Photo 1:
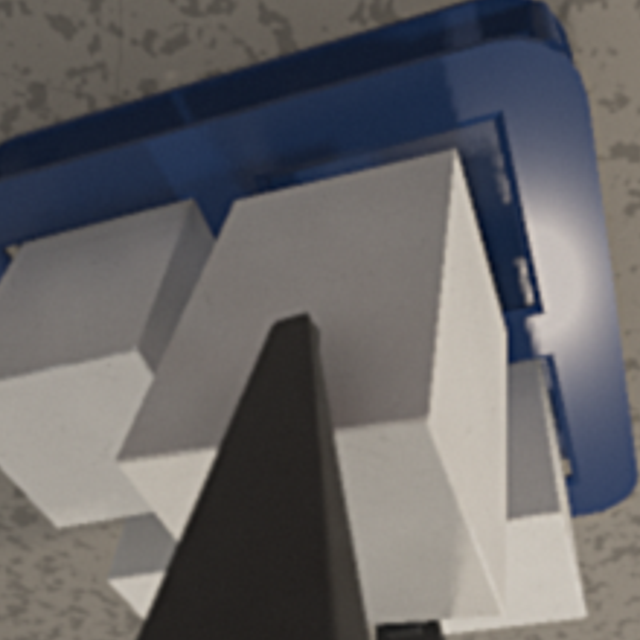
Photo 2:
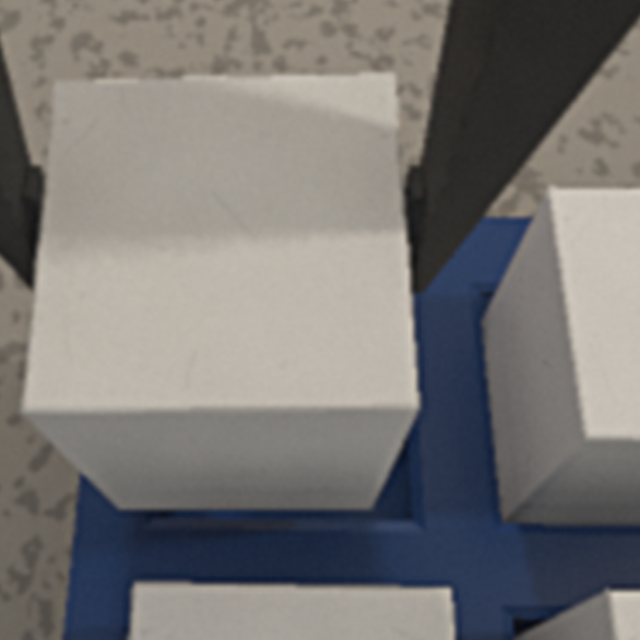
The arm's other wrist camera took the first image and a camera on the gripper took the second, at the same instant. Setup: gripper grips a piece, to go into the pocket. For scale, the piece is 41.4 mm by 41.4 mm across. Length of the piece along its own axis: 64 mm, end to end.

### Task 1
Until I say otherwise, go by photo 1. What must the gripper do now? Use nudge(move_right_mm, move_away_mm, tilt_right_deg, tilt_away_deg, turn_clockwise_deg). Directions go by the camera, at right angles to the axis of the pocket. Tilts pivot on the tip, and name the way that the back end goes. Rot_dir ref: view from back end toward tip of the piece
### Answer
nudge(6.0, 5.6, 5, 0, 1)

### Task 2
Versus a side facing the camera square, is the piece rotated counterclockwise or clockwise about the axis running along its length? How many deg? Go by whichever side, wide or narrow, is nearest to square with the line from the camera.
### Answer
counterclockwise, 27.2°
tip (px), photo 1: [377, 269]
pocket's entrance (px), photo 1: [407, 249]
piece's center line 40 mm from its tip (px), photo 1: [347, 419]
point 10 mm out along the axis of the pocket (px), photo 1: [407, 278]
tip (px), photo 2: [245, 387]
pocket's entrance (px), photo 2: [285, 396]
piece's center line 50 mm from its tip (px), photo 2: [228, 276]
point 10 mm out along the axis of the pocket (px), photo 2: [286, 377]
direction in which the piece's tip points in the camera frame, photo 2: [0.03, 0.40, 0.92]
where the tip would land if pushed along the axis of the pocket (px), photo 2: [246, 416]
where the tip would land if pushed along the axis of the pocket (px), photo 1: [379, 225]

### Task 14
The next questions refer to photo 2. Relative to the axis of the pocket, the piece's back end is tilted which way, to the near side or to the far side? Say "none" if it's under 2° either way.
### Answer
near side

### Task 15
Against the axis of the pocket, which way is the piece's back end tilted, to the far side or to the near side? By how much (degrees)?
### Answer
near side, 4.3°
